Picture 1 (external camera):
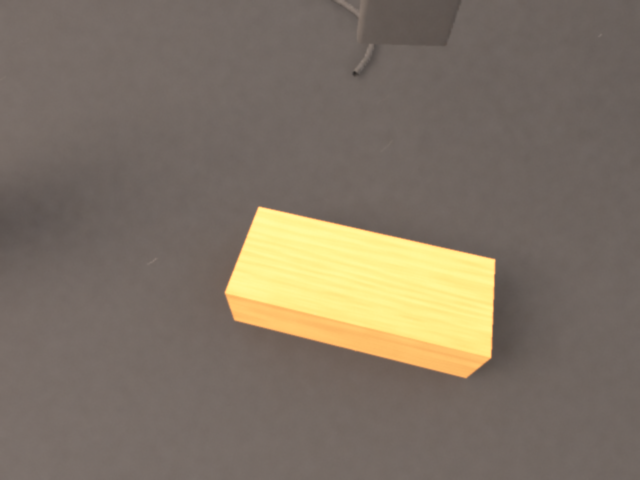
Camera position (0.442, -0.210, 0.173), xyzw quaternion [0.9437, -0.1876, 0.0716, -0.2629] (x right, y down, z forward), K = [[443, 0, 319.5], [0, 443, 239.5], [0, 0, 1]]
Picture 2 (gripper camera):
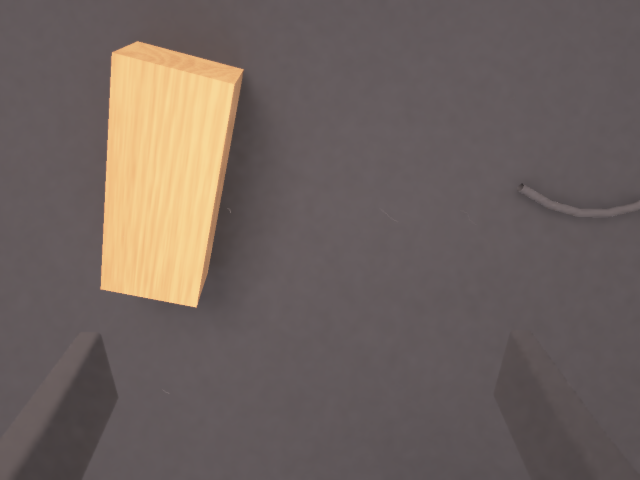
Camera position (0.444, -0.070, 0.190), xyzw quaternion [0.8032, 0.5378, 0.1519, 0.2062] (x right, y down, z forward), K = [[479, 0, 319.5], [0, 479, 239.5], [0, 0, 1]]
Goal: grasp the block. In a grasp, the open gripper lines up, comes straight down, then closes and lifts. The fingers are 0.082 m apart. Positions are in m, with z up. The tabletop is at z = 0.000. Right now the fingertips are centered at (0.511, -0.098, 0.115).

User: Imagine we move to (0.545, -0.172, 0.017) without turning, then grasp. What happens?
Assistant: A finger catches its edge, and pushes it aside.

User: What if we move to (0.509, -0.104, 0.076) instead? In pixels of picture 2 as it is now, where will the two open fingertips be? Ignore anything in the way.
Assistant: (140, 263) and (431, 263)

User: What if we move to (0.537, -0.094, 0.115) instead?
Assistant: (191, 438) and (541, 434)
